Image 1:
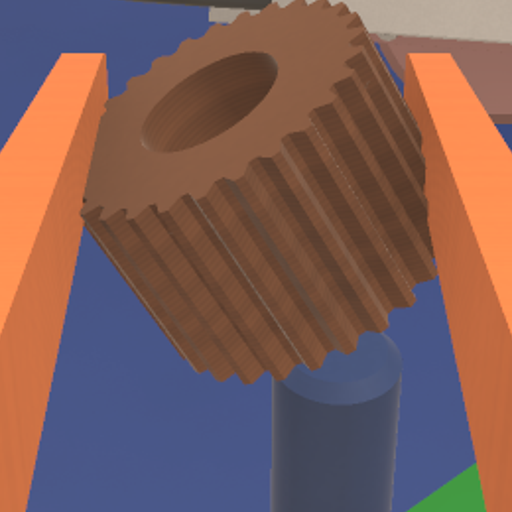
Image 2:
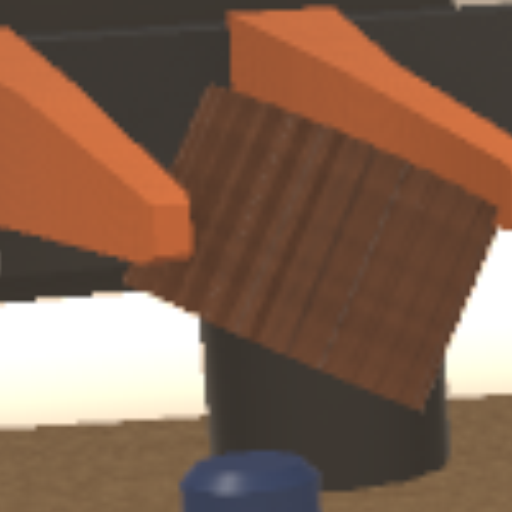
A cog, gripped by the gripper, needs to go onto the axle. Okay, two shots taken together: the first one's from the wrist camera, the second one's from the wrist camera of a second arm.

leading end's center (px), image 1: (310, 260)
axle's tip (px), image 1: (337, 348)
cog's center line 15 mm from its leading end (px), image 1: (221, 120)
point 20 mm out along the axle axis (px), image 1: (346, 146)
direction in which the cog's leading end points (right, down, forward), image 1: [0.47, 0.76, 0.45]
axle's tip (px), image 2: (248, 462)
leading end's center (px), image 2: (271, 347)
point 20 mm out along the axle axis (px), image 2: (231, 214)
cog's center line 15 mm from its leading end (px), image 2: (346, 174)
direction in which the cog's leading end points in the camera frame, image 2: [-0.39, 0.91, -0.13]
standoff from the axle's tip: 9.1 mm
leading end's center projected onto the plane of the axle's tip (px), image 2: (279, 459)
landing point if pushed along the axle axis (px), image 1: (307, 347)

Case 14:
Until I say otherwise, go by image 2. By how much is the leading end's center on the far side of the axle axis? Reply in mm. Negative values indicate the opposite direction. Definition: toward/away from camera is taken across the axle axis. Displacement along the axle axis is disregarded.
+0.5

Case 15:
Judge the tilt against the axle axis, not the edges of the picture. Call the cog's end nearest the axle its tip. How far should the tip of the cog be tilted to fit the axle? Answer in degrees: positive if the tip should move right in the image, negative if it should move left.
+27°

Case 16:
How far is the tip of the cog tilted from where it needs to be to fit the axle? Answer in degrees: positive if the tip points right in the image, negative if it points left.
-27°

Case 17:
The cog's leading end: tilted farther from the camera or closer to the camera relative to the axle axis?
closer

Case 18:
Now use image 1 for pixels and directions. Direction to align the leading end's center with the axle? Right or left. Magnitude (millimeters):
right, 2.5 mm

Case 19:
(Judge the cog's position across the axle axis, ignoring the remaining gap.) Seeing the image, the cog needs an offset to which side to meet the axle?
The right
